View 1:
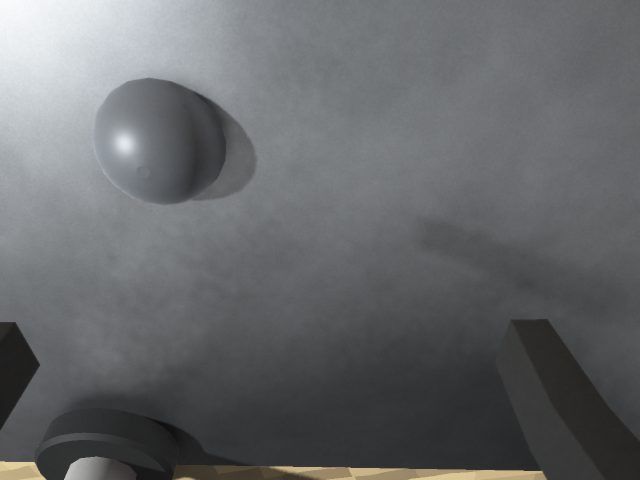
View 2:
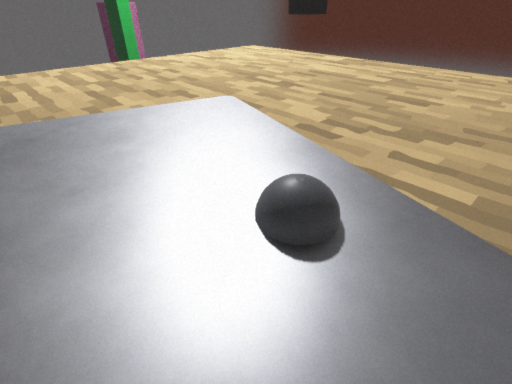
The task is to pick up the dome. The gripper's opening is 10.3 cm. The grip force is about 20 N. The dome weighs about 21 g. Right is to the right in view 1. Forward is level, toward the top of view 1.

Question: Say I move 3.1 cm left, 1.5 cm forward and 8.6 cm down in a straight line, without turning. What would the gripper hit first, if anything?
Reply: Nothing
